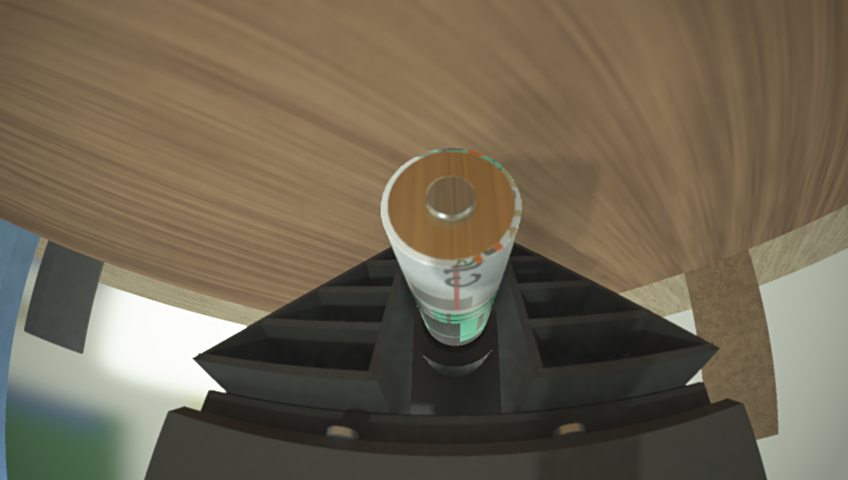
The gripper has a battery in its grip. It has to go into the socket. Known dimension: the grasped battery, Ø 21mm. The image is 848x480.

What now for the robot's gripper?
It's lined up and straight, so guide it straight in.

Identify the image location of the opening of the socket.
(455, 319)

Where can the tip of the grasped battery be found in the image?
(455, 314)

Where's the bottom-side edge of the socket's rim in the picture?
(456, 350)

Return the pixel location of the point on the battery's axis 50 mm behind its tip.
(453, 255)

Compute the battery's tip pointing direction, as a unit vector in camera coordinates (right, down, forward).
[0.10, 0.44, 0.89]

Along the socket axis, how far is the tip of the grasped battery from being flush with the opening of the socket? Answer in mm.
Hard to tell from nearly end-on: about 0 to 10 mm. A look from the side would help.

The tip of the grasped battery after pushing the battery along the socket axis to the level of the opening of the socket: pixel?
(455, 319)

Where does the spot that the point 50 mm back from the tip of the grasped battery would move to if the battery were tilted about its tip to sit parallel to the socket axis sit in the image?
(454, 254)

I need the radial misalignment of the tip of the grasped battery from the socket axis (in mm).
0 mm
